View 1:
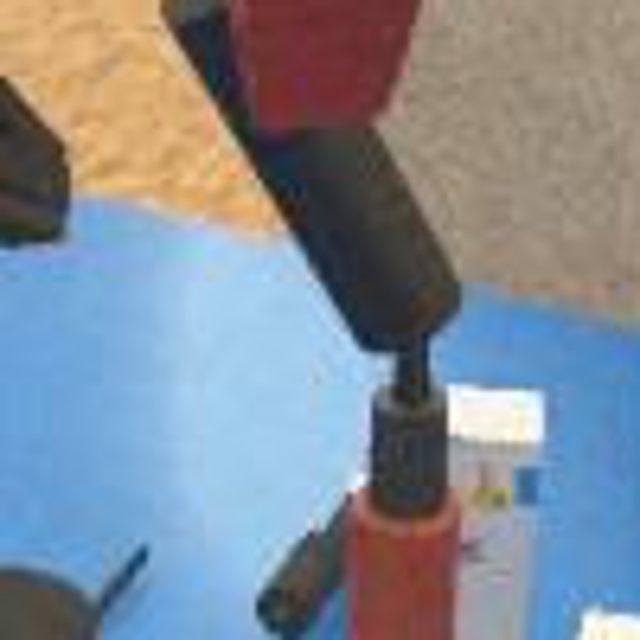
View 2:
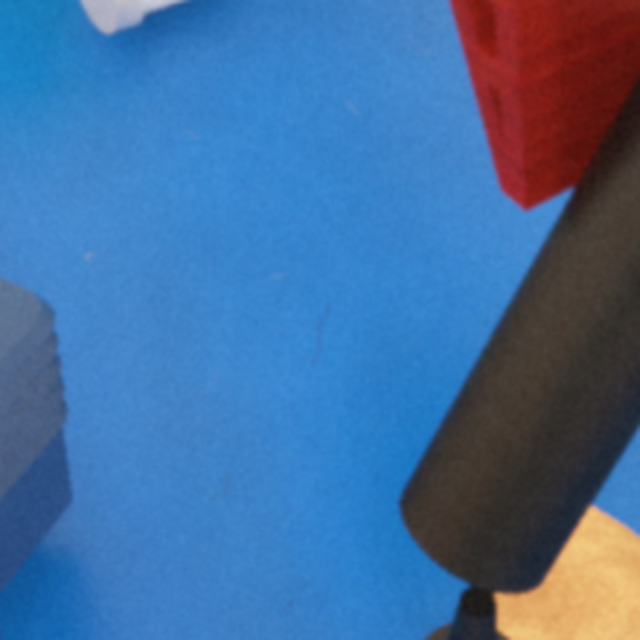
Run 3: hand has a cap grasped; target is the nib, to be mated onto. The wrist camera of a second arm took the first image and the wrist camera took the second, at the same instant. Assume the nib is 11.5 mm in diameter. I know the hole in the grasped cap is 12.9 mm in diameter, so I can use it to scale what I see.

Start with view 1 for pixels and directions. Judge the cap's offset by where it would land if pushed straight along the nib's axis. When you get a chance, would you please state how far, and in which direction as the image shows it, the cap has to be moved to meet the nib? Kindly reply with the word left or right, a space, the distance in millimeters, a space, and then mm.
right 0.6 mm
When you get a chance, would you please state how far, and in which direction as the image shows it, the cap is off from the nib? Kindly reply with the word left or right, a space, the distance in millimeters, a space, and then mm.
left 0.6 mm
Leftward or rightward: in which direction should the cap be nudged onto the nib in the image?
Rightward
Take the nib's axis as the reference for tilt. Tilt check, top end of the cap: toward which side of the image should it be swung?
Right
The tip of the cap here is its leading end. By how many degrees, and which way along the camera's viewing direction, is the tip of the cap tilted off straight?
10° away from the camera
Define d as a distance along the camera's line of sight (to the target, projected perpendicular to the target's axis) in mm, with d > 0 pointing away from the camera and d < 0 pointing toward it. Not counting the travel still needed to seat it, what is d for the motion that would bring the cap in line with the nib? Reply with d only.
4.6
